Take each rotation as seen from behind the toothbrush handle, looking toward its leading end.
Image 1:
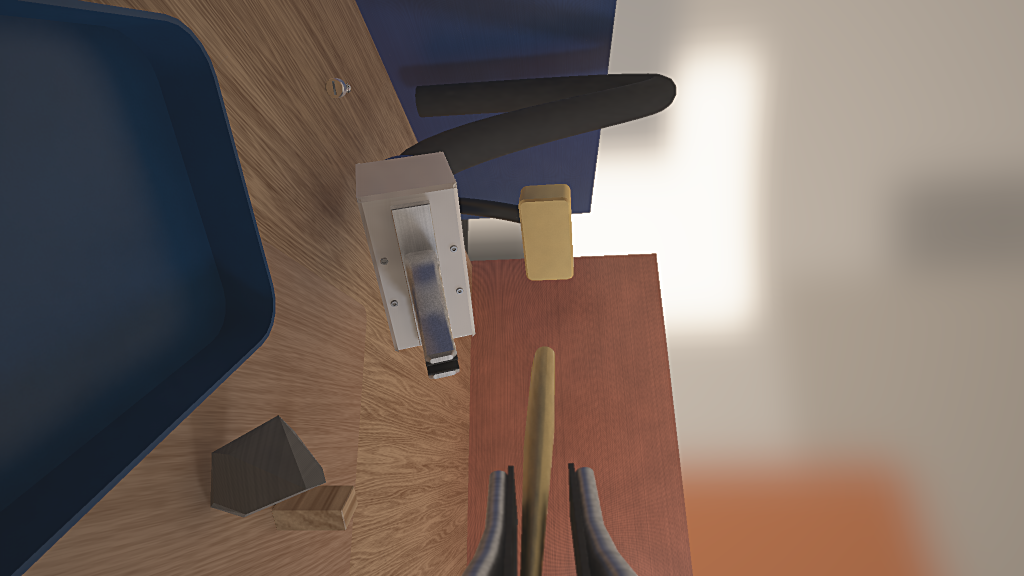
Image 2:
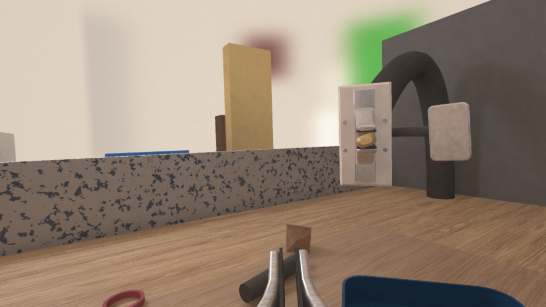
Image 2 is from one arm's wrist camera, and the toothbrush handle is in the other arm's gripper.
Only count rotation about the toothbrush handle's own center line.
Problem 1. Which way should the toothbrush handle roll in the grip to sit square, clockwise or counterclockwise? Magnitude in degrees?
counterclockwise, 17°
